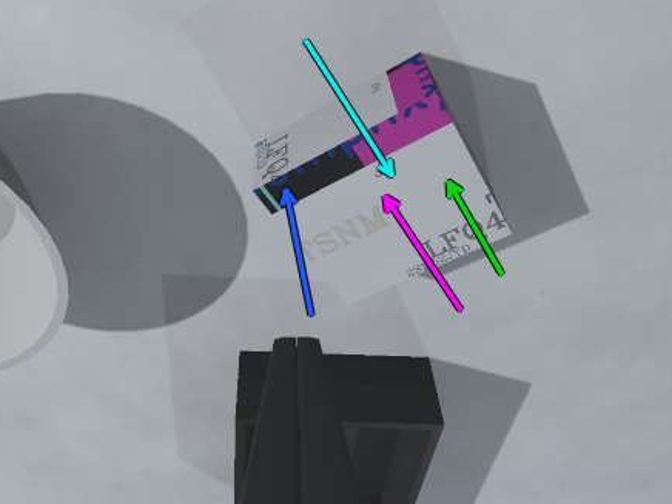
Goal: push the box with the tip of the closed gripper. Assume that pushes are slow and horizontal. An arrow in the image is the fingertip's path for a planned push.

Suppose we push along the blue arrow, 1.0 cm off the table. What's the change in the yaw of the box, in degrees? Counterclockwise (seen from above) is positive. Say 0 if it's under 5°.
-16

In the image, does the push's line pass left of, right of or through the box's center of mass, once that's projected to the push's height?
Left of it

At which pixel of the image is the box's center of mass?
(380, 188)

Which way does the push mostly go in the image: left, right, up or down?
up

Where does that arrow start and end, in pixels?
From (311, 313) to (286, 190)
